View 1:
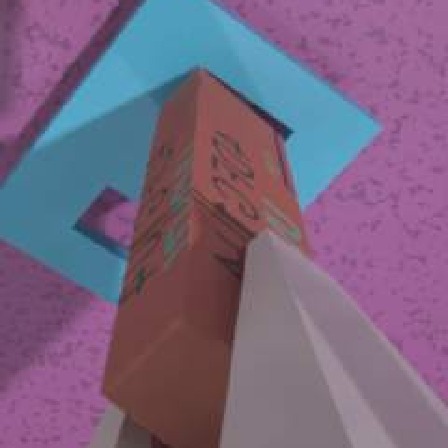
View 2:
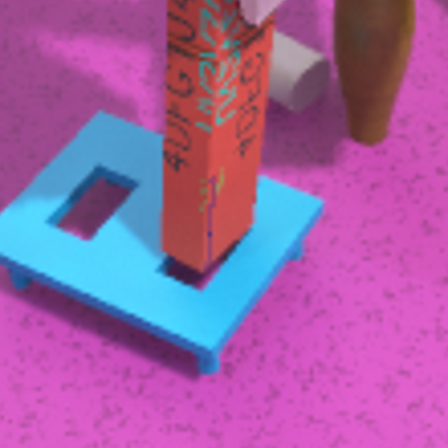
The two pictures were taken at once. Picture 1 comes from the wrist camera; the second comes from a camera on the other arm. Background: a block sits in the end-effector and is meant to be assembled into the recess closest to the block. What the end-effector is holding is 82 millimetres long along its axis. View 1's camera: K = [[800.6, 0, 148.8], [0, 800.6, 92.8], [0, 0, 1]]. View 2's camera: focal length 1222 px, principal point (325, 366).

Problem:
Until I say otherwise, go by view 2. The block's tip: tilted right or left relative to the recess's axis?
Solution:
Left
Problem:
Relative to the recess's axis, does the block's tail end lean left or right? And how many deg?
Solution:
Right, 7 degrees
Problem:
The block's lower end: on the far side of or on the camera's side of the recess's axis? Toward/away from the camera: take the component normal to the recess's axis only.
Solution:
Far side
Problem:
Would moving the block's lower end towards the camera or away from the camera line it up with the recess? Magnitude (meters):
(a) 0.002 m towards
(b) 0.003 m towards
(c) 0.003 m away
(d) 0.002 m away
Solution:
a
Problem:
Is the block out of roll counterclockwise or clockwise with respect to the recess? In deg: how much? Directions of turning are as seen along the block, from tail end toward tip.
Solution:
Clockwise, 4 degrees
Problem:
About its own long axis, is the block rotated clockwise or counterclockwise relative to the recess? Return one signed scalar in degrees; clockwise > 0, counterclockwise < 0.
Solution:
4
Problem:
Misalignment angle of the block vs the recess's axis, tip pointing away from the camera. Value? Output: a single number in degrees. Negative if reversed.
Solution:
-4
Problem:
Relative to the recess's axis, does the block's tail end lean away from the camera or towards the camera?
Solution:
Away
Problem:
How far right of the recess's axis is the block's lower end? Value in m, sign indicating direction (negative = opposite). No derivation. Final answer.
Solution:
0.001
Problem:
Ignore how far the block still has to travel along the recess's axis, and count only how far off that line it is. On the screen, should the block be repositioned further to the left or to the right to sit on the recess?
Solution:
It should be repositioned further to the left.
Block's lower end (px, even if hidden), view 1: (220, 122)
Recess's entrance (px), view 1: (229, 124)
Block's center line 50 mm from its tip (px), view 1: (224, 252)
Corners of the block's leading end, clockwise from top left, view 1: (199, 68), (278, 136), (240, 174), (162, 109)
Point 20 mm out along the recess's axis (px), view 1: (239, 178)
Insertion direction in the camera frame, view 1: [0.01, -0.41, 0.91]
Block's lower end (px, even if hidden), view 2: (207, 238)
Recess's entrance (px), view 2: (203, 249)
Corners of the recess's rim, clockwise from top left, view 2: (205, 209), (251, 228), (201, 291), (154, 271)
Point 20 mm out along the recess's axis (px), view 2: (196, 187)
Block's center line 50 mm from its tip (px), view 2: (220, 53)
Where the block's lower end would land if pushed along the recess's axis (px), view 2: (208, 243)
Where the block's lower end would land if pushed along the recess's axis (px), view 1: (219, 118)
